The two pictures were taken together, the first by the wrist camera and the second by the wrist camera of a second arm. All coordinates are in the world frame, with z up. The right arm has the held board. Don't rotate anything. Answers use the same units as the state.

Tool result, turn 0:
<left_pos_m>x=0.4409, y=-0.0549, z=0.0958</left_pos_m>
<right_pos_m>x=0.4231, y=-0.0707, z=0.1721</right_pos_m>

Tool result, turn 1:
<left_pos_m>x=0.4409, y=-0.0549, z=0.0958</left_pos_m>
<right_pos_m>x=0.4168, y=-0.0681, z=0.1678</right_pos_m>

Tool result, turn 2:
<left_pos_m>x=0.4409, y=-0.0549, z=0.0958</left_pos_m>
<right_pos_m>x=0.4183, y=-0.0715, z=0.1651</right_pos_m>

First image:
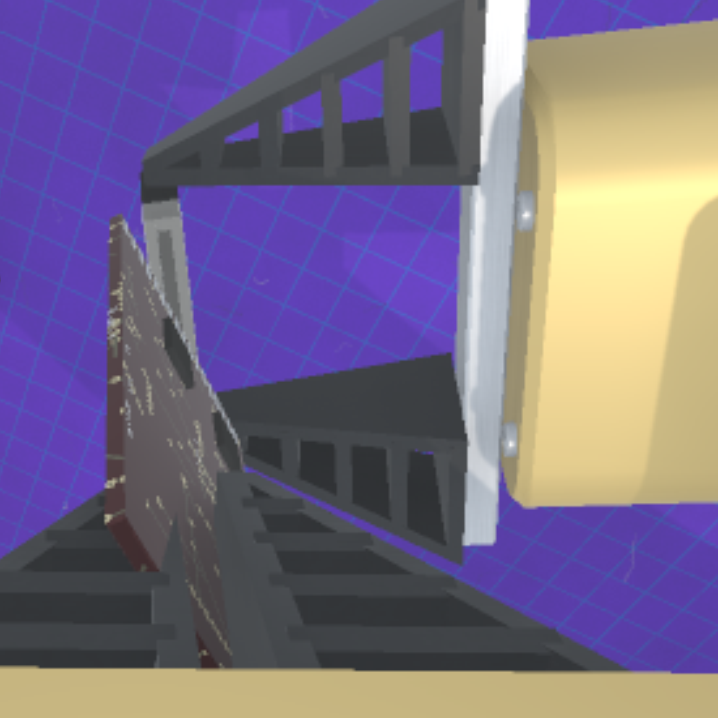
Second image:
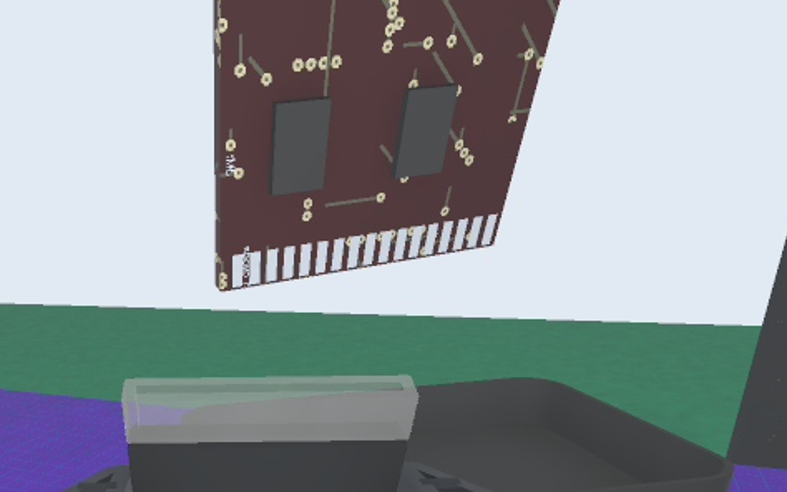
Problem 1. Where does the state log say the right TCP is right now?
x=0.4183, y=-0.0715, z=0.1651
